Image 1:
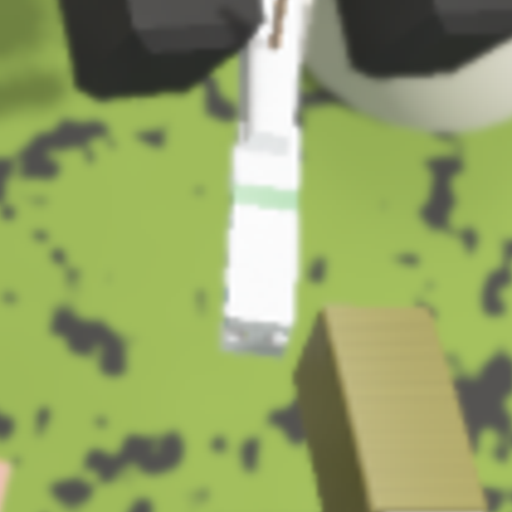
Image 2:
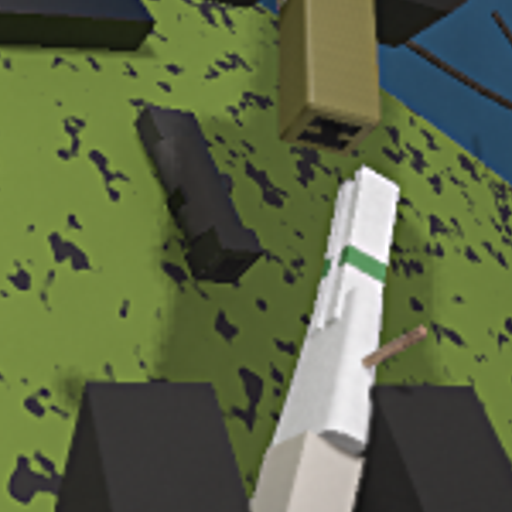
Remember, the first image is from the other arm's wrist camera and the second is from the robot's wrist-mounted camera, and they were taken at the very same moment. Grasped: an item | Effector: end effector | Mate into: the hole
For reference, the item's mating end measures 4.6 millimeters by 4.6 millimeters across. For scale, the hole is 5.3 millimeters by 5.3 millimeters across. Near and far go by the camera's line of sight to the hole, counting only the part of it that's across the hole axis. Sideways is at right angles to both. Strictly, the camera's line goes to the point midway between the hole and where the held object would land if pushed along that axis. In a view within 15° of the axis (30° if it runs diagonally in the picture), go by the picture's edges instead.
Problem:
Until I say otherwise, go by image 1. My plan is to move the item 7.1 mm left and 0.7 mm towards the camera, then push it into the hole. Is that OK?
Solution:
No. That move goes the wrong way. Tilt the item's tail end 14° left, pivoting on its tip. Roll it 7° counterclockwise, as seen from its tail end. Shift the item 7.1 mm right and 0.7 mm towards the camera. Then guide it straight in.

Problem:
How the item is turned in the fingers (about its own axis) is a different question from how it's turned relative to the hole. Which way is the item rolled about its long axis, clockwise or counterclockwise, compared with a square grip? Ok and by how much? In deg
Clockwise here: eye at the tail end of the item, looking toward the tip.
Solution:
Clockwise, 9°
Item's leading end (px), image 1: (255, 337)
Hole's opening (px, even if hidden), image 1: (359, 340)
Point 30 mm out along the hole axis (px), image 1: (272, 45)
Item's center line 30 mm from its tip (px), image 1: (268, 35)
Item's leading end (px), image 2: (369, 185)
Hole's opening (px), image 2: (329, 133)
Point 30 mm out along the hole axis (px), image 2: (323, 424)
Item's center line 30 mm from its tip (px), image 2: (316, 446)
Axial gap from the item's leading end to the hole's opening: 2.8 mm
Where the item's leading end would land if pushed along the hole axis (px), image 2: (368, 161)
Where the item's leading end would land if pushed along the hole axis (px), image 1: (262, 369)

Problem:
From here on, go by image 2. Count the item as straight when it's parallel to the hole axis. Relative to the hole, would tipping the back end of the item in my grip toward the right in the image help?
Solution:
Yes

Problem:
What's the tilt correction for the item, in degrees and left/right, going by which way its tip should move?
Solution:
9° left

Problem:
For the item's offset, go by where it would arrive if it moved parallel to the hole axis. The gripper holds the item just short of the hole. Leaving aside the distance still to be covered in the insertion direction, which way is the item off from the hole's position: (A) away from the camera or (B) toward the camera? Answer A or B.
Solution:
A

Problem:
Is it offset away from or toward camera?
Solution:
Away
